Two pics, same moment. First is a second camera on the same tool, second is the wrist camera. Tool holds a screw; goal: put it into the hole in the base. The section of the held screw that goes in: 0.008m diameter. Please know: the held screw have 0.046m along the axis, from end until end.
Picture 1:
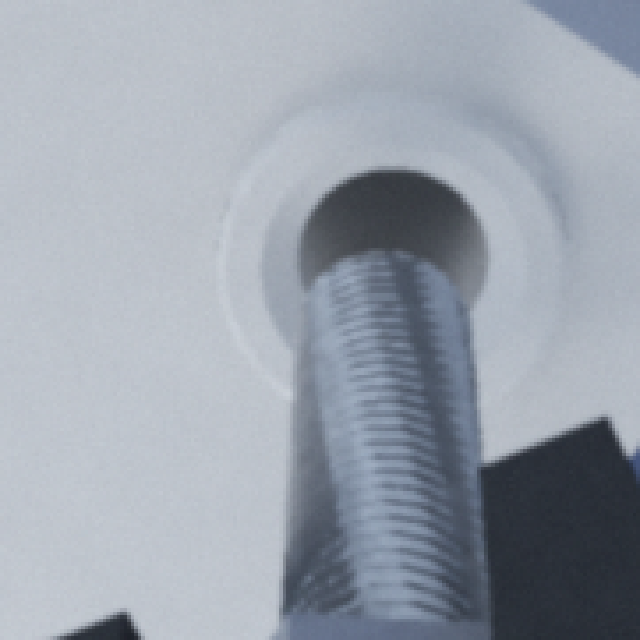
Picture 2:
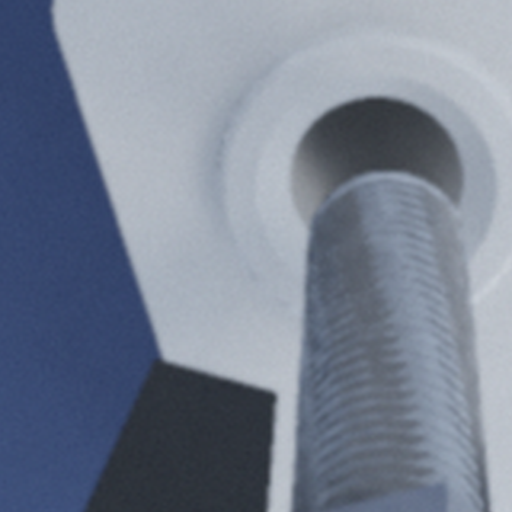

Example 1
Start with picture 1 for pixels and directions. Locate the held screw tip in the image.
[384, 332]
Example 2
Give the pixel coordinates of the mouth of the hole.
[393, 271]
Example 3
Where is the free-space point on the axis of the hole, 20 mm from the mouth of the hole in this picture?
[397, 441]
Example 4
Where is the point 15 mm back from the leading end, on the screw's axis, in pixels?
[385, 468]
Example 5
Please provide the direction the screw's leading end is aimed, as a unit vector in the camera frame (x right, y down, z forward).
[-0.01, -0.41, 0.91]
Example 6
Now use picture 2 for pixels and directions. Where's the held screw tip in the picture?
[386, 244]
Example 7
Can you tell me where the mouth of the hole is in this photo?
[376, 190]
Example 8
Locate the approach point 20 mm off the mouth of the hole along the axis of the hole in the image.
[377, 343]
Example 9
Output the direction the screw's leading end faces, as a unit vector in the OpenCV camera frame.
[-0.02, -0.41, 0.91]
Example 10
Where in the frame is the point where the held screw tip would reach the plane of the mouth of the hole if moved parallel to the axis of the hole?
[385, 193]
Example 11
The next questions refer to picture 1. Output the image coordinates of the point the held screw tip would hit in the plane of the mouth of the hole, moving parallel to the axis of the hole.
[383, 275]
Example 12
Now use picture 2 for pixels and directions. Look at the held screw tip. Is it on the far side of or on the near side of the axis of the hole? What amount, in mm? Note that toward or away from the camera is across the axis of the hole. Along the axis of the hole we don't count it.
0.2 mm to the far side
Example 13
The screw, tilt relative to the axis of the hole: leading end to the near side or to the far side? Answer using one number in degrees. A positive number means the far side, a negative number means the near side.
0
